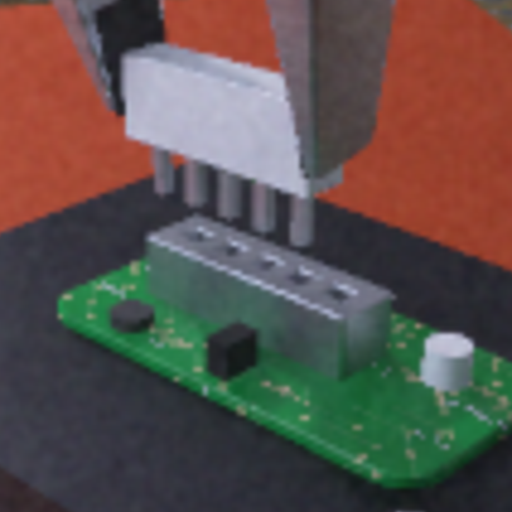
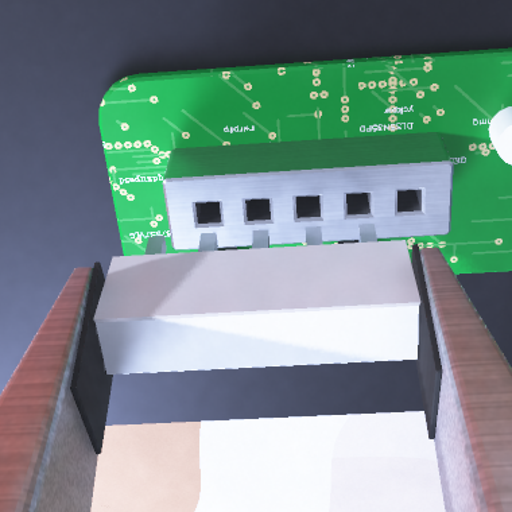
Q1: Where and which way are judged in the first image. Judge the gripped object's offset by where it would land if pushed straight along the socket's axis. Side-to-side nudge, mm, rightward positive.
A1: 6 mm

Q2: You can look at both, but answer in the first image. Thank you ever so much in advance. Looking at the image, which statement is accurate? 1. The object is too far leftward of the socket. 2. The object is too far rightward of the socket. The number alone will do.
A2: 1

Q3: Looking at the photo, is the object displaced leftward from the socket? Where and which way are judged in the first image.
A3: Yes

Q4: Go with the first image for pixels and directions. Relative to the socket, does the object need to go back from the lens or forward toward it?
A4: Forward toward the lens, 4 mm.
